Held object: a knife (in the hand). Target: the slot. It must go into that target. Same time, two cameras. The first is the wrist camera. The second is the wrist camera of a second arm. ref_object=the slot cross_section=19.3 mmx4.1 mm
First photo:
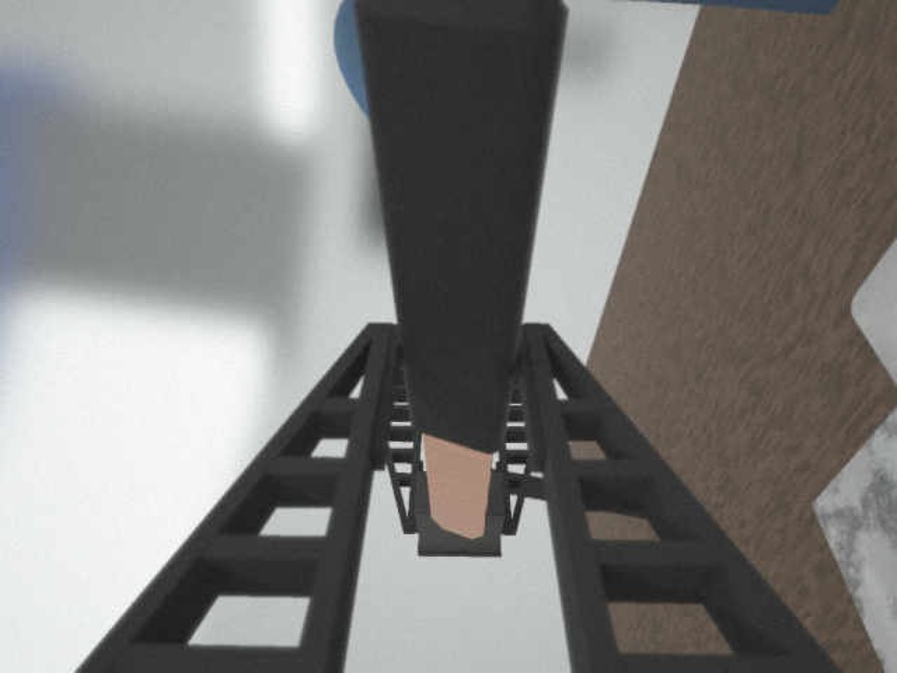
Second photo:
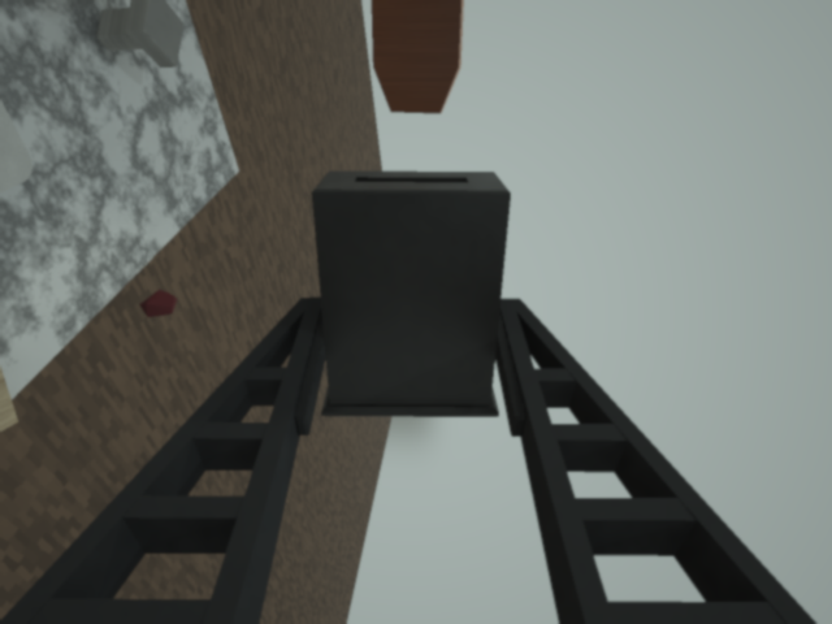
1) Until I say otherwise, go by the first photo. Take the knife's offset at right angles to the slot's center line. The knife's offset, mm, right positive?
-0.7 mm
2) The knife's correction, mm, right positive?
0.7 mm
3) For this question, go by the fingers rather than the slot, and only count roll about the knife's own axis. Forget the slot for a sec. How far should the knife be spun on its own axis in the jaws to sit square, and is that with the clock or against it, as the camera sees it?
19 degrees against the clock
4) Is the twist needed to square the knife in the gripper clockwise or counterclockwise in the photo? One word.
counterclockwise
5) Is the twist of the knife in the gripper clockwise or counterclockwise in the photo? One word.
clockwise
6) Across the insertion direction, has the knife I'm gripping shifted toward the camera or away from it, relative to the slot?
It has shifted toward the camera.
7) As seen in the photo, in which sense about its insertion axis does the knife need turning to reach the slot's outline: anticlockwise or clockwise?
anticlockwise
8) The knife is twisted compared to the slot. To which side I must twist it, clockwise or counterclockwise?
Counterclockwise
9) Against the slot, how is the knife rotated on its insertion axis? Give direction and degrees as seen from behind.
Clockwise 19°
